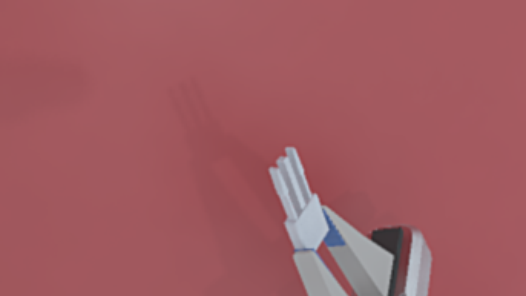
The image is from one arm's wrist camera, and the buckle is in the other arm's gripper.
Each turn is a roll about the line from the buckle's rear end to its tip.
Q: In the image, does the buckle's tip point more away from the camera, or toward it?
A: Toward
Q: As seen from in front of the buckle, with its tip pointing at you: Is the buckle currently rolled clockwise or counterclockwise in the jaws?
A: Clockwise
